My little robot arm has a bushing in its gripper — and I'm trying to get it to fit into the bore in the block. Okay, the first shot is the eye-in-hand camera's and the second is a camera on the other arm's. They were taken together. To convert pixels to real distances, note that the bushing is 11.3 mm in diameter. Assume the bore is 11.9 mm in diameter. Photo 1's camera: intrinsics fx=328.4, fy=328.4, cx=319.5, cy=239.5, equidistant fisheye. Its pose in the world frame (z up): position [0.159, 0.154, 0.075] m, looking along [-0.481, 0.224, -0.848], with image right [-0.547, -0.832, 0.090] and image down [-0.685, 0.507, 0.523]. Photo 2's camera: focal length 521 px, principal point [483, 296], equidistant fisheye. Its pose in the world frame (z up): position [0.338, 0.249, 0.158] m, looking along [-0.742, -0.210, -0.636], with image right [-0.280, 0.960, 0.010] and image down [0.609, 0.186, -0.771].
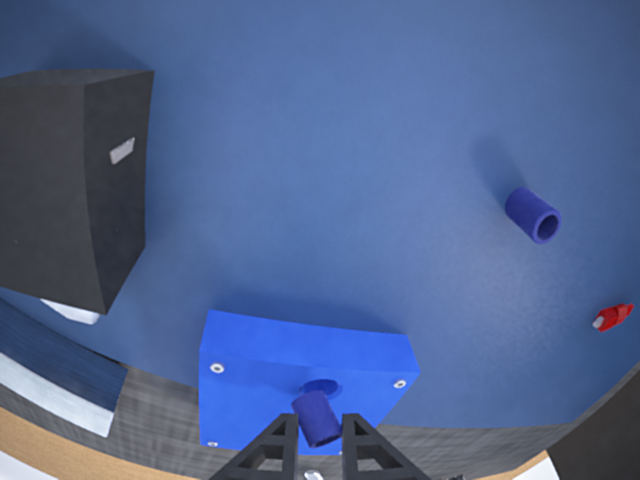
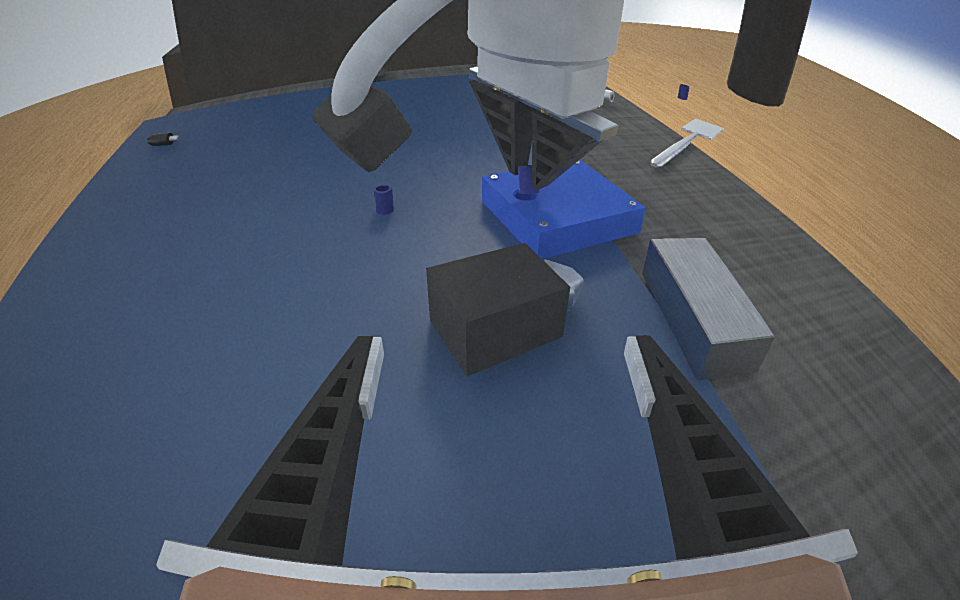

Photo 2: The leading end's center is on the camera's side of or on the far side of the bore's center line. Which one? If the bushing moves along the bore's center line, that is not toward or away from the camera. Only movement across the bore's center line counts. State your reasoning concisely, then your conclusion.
Photo 2: leading end at [529, 192], bore at [525, 194]
Photo 1: leading end at [307, 399], bore at [320, 391]
Let g be the gap along the axis, d the offset away from photo 2's camera, and s the offset to the right in photo 2
s ≈ 2.3 mm
In photo 2 it looks 1.3 mm out along the axis: 0.88 g + 0.47 d = 1.3
In photo 1 it looks -4.3 mm across the axis (right is positive): 0.65 d - 0.76 s = -4.3
Solving: g = 3.6 mm, d = -3.9 mm
=> Camera's side

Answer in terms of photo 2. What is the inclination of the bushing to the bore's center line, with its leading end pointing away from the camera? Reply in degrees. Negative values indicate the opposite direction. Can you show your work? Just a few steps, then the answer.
If it were straight, the bushing would be seen about 62° from end-on
It's seen about 82° from end-on
Its rear end leans 82 - 62 = 20° away from the camera, so its leading end points towards the camera
=> -20

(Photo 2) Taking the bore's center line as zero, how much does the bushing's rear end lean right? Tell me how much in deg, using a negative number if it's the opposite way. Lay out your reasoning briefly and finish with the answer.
Leading end at [529, 192]
10 mm back along its center line: [528, 174]
If it were straight, that would be at [530, 176]
The difference has a component of 2.1 px left
At about 1.81 px/mm, that's 2.1 / 1.81 = 1.2 mm
Its rear end leans asin(1.2 / 10) = 7° that way, so its leading end points right
=> -7

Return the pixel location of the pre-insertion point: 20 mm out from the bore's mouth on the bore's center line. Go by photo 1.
[327, 446]

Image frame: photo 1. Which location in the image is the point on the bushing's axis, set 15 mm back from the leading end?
[327, 440]

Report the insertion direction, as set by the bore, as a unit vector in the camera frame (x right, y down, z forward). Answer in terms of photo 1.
[-0.09, -0.52, 0.85]

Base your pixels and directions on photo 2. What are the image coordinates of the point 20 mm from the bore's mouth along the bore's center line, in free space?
[527, 162]

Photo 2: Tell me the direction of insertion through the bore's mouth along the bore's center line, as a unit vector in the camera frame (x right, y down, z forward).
[-0.01, 0.77, 0.64]

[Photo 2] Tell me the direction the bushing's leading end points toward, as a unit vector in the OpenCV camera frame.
[0.07, 0.94, 0.33]

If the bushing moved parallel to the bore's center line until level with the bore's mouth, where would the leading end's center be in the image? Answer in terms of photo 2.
[529, 198]

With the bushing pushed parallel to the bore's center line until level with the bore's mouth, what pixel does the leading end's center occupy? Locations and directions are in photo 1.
[306, 390]
